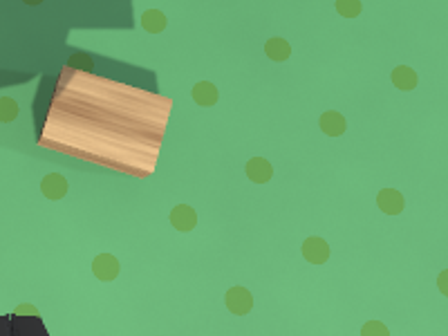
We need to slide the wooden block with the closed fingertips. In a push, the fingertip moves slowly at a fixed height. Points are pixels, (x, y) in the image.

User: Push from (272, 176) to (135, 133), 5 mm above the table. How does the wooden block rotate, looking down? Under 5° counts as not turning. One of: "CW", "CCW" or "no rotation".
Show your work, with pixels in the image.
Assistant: In the image, it goes mostly left.
The center of mass is at (103, 122).
The push's line passes through the center of mass.
Pushing left, through the center of mass, slides it with almost no turn.
Answer: no rotation
